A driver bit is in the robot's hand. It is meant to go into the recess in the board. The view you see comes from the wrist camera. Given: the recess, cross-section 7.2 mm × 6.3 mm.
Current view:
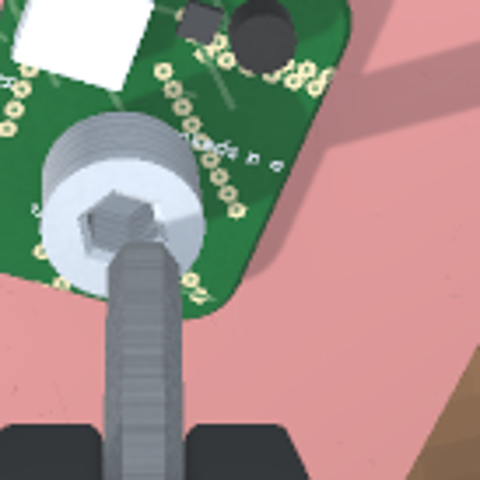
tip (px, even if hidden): (143, 264)
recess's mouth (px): (122, 230)
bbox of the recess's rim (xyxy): [87, 199, 158, 260]
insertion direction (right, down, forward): [-0.04, -0.54, 0.84]
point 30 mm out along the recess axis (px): (132, 422)
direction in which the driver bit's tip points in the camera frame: [0.00, -0.65, 0.76]
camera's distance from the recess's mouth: 18.1 cm
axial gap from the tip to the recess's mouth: 0.5 mm
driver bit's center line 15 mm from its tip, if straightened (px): (150, 354)
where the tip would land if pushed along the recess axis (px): (143, 261)

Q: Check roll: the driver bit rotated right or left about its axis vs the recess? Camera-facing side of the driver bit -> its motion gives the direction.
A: left

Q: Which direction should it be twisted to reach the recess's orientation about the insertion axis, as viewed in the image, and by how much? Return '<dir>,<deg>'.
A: clockwise,20

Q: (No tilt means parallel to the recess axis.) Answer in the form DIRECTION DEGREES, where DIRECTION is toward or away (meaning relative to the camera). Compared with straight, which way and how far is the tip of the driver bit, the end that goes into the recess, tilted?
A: toward 8

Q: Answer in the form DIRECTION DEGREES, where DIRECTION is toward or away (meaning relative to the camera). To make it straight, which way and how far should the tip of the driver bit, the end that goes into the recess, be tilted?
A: away 8

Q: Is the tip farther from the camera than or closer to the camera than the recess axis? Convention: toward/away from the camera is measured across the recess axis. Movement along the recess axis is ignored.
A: farther

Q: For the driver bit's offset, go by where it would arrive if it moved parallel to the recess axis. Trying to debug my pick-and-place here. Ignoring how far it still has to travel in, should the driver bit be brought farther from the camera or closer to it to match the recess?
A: Closer

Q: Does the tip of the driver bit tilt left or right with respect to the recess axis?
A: right

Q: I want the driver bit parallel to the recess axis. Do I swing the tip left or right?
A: left
